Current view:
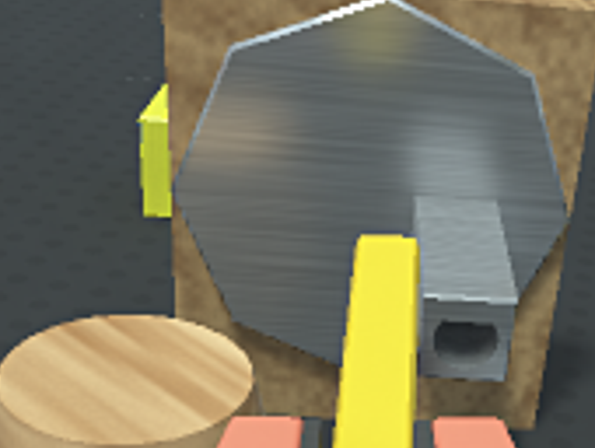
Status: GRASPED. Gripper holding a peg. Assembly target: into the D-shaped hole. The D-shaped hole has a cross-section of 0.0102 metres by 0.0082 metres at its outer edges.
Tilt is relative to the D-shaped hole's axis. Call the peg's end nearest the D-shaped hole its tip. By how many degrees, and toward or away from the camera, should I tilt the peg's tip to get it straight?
3 degrees, away from the camera.
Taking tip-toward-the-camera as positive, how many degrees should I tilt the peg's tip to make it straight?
-3 degrees
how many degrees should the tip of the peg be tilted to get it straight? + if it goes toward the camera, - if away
-3°
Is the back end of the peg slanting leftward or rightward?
It slants leftward.
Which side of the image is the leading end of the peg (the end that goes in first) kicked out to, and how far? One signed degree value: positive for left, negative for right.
-3°
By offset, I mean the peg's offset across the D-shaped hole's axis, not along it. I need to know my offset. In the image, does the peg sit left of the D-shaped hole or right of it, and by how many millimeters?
Left of it, 10.3 mm
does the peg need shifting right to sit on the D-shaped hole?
yes
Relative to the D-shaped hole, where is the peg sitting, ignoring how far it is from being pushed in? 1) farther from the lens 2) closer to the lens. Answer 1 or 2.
2
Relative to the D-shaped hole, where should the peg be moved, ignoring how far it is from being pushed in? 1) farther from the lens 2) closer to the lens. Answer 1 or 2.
1
